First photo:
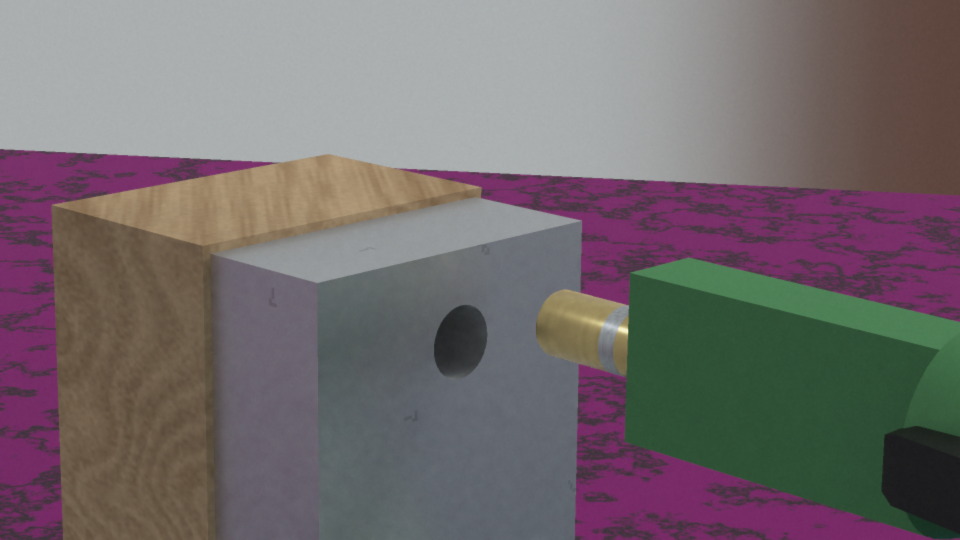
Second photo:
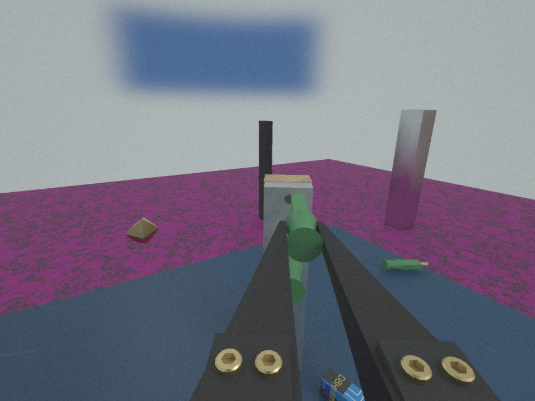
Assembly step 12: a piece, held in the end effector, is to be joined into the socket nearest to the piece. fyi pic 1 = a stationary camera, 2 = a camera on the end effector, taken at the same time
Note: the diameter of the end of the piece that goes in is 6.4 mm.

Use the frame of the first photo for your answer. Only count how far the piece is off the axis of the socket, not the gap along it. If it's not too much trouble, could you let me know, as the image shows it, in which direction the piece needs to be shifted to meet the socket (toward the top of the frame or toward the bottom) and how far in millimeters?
Toward the bottom of the frame, 4.3 mm

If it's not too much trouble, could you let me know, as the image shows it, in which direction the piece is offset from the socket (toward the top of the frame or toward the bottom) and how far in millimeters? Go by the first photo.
Toward the top of the frame, 4.3 mm

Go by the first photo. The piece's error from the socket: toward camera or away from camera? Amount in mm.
Away from camera, 3.1 mm.

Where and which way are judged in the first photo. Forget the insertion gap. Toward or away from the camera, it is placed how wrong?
Too far away from the camera
